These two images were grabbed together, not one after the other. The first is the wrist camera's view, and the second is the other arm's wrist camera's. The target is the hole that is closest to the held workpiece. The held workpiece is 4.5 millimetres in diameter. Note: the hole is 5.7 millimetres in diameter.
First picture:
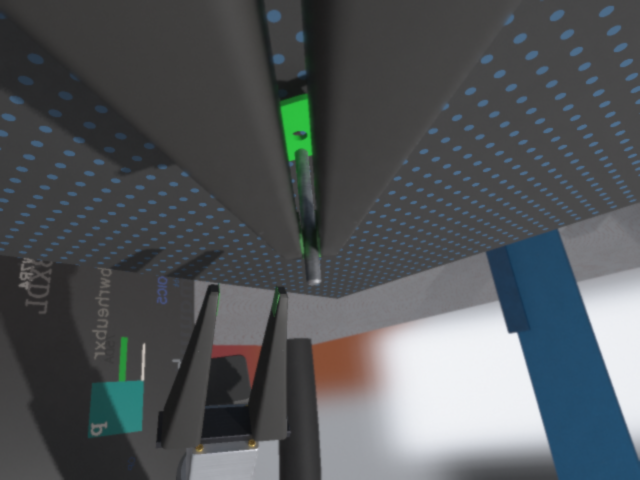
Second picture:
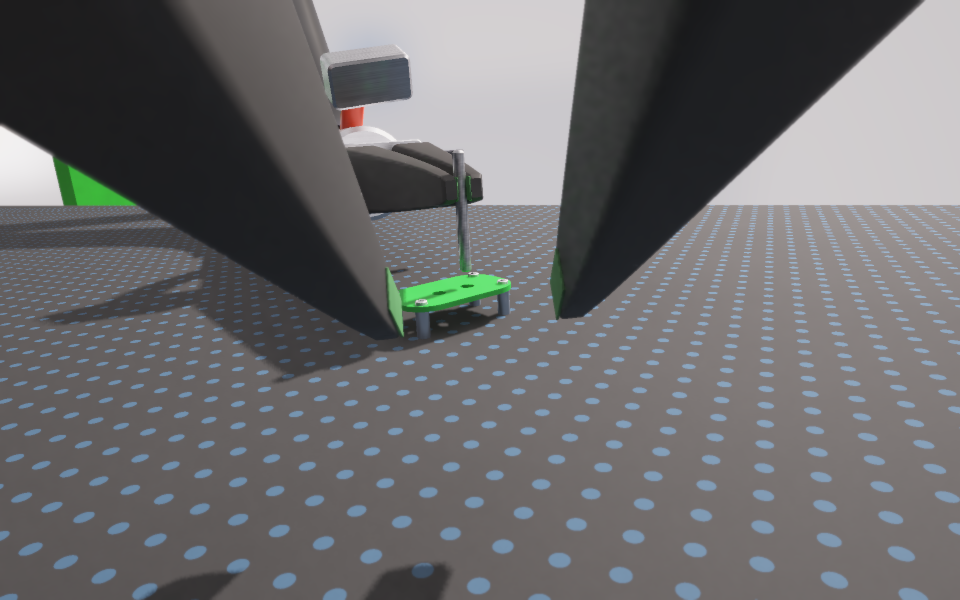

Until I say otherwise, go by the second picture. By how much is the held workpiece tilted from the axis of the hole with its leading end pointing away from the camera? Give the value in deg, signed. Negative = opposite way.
2

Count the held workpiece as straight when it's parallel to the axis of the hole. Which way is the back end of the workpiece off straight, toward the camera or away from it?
Toward the camera, by 2°.

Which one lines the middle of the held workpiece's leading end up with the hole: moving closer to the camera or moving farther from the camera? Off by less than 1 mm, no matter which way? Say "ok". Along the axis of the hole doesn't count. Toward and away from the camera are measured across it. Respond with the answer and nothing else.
ok
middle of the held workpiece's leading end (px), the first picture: (300, 150)
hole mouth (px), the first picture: (299, 135)
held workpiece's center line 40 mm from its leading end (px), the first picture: (312, 264)
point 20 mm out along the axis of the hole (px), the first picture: (305, 187)
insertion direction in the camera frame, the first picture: [-0.11, -0.93, 0.36]
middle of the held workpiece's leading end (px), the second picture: (465, 271)
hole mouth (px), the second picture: (467, 286)
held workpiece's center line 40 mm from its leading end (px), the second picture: (458, 167)
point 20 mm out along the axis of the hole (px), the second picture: (463, 235)
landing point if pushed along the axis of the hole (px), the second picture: (466, 286)
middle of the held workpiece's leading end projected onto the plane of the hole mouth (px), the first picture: (299, 135)
